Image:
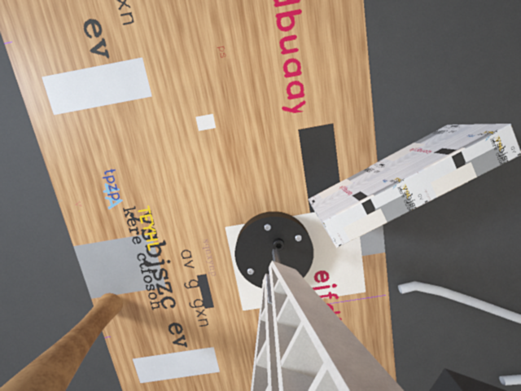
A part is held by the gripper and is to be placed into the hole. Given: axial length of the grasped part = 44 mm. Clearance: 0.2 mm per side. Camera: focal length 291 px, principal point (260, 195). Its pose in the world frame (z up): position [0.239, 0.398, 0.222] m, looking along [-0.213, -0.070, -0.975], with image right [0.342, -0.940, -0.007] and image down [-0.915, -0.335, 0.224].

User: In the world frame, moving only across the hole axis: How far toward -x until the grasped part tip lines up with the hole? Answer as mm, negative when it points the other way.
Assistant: -2.4
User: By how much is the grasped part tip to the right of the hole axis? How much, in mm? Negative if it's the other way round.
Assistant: -3.1
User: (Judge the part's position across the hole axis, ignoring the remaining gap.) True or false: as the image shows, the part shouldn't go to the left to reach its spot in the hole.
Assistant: True
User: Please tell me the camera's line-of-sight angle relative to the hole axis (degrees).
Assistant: 23 deg
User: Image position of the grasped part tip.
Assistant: (275, 251)
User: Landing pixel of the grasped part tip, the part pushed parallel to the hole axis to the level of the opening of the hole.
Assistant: (274, 247)
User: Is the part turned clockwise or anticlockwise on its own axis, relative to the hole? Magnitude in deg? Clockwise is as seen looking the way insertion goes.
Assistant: Unclear from this view: probably between 8 deg clockwise and 34 deg anticlockwise. A closer look or another angle would help.
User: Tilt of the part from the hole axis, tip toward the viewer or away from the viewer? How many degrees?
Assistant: Toward, 1 deg
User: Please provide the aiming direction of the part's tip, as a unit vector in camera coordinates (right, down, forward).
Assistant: [-0.02, -0.23, 0.97]
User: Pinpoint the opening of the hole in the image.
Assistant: (278, 246)
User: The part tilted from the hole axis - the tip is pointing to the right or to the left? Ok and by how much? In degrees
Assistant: Left, 1 deg
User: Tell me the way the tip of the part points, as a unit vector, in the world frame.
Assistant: [0.00, 0.03, -1.00]
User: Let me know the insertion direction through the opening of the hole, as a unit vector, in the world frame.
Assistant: [0.00, 0.00, -1.00]
